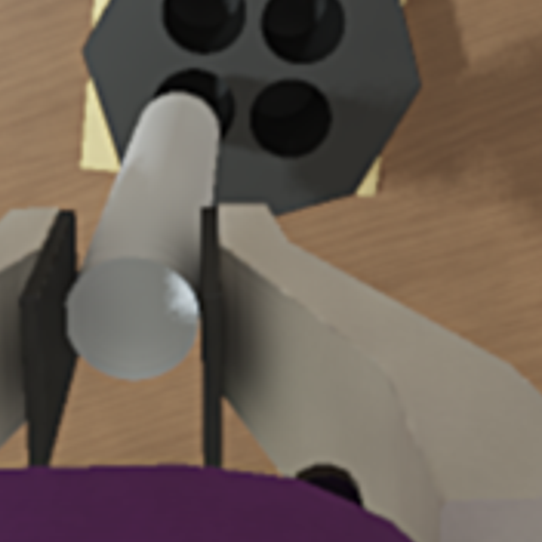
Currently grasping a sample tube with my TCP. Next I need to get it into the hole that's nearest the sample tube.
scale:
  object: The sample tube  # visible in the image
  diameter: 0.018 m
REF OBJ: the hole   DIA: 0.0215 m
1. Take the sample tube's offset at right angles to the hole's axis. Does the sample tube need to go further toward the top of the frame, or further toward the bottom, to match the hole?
Further toward the bottom

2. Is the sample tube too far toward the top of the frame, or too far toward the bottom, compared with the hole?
Too far toward the top

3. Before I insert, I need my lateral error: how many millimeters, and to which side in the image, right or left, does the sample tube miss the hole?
3.1 mm, left

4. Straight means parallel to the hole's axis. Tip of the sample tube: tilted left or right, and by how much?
Right by 3°

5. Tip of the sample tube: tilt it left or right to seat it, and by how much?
Left by 3°

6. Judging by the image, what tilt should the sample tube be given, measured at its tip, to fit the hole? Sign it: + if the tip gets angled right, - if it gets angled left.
-3°
